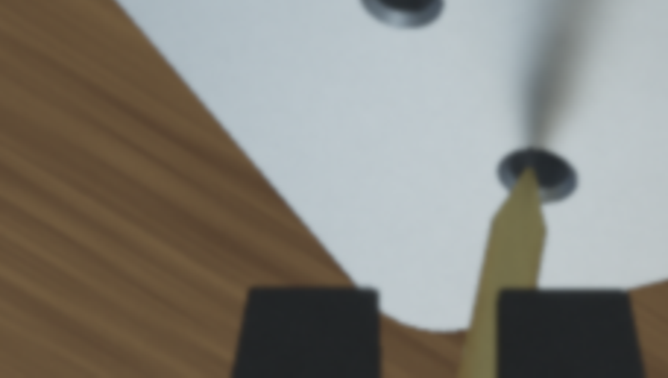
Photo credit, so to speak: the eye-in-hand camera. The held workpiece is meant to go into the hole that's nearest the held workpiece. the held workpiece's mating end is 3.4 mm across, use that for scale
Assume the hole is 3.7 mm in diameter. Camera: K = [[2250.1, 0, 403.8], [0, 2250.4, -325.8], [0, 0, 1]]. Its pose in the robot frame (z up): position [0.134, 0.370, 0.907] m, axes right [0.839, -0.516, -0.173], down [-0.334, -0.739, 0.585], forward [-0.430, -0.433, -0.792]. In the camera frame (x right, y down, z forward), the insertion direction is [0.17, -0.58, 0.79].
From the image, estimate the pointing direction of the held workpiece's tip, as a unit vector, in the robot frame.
[-0.08, -0.13, -0.99]
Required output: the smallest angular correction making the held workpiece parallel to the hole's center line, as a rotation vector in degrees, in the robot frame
[8, -5, 0]
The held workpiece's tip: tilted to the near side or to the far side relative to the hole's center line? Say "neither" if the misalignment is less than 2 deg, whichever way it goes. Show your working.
If it were straight, the held workpiece would be seen about 49° from end-on
It's seen about 40° from end-on
Its rear end leans 49 - 40 = 9° to the near side, so its tip points to the far side
Answer: far side
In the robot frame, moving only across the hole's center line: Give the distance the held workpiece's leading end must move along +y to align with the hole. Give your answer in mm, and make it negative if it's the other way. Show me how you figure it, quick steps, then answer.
Move right ≈ 0.5 mm, along [0.81, -0.59, 0.00]
Move to the far side ≈ 0.5 mm, along [-0.59, -0.81, 0.00]
y: 0.5 × -0.59 + 0.5 × -0.81 = -0.7 mm
Answer: -0.7
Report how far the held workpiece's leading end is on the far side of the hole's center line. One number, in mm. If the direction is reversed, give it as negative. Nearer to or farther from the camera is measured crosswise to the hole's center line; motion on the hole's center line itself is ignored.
-0.5
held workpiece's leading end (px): (529, 171)
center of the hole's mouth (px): (537, 176)
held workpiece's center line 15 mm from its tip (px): (495, 350)
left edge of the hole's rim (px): (506, 170)
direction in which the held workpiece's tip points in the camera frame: [0.17, -0.45, 0.87]
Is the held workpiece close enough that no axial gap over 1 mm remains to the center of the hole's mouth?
yes
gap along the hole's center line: 0.2 mm
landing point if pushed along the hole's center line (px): (530, 168)
